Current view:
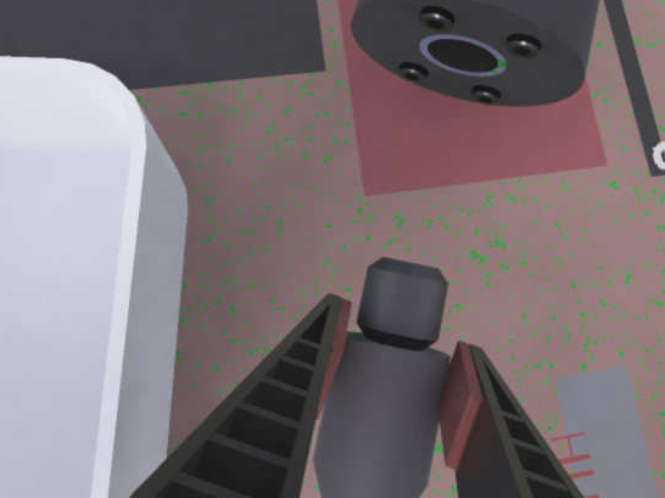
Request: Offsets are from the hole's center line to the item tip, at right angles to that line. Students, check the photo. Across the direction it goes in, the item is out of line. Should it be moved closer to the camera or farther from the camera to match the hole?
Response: Farther
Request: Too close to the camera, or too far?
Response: Too close.
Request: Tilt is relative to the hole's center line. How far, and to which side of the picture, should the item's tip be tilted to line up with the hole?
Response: 4° to the right
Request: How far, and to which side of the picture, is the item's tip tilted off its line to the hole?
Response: 4° to the left
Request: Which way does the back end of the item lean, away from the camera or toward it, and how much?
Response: Away from the camera, 8 degrees.
